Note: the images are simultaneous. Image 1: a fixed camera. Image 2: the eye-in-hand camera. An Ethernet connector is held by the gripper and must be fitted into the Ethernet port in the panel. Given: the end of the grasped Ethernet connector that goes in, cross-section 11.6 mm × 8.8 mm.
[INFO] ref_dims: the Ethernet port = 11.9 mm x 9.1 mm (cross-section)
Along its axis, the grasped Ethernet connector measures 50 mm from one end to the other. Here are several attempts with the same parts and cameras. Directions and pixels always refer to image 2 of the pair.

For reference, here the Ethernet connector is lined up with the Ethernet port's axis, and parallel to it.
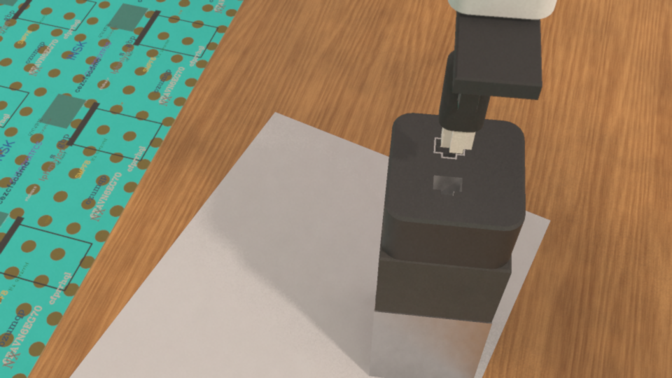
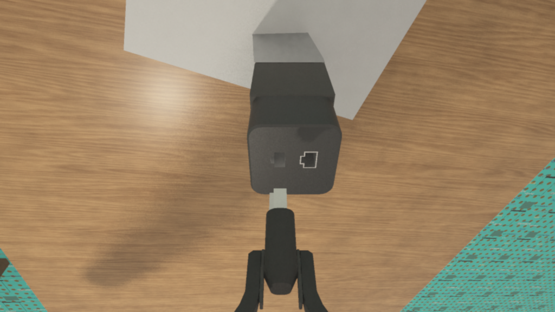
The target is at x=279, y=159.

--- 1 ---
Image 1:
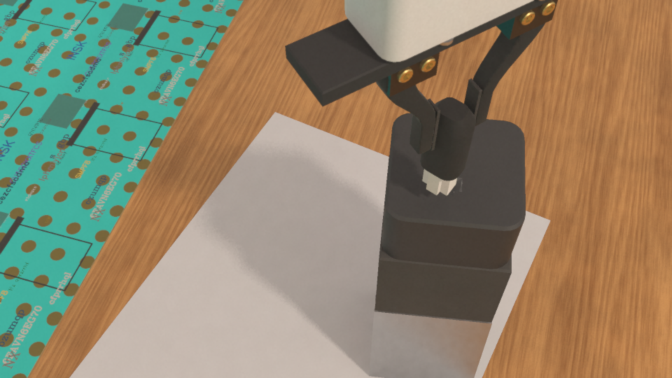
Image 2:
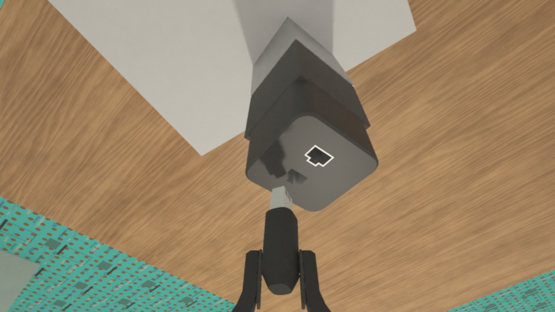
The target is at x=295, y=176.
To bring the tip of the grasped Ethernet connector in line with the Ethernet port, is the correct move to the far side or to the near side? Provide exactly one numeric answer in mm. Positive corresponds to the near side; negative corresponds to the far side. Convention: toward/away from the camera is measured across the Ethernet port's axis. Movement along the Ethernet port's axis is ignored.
2
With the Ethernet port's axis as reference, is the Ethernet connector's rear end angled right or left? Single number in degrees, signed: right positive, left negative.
-1
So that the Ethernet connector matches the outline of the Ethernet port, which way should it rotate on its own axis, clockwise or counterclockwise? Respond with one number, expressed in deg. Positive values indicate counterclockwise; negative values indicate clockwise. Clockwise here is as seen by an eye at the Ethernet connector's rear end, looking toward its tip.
30

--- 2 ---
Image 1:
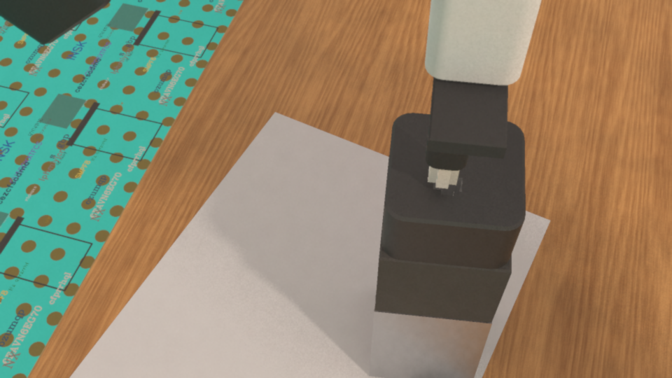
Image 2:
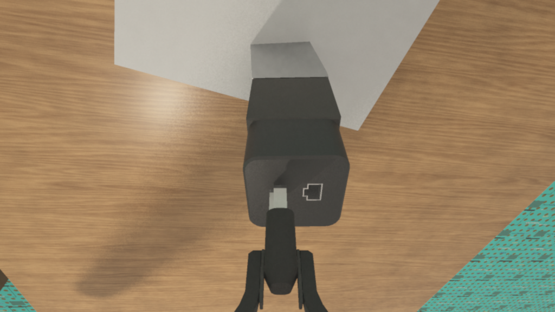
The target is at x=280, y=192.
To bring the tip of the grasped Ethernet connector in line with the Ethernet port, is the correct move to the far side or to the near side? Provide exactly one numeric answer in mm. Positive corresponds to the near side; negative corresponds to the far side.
-3
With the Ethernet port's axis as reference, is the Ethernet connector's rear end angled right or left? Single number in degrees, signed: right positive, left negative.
0
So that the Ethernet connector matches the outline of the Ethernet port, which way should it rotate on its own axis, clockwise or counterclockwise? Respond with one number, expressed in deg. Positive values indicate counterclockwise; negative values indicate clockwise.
1

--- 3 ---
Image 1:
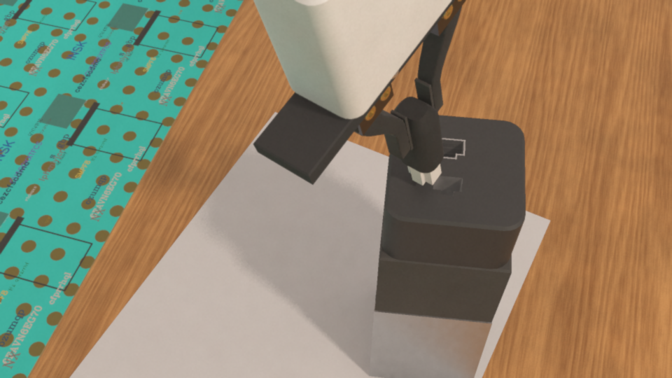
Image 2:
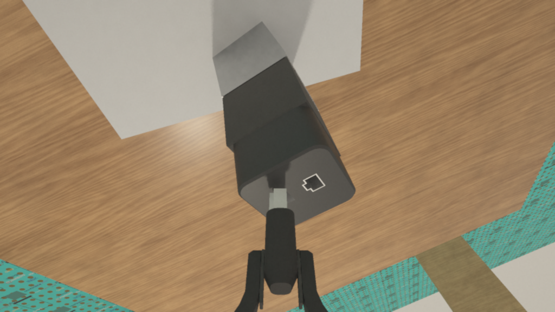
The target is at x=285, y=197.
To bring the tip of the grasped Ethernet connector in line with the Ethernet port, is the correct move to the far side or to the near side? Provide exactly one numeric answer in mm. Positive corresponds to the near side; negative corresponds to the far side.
-10
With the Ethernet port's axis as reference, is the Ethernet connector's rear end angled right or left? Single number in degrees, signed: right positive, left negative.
-10
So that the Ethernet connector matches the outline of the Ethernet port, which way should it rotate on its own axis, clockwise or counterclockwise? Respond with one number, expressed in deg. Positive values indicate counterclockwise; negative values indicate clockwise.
30
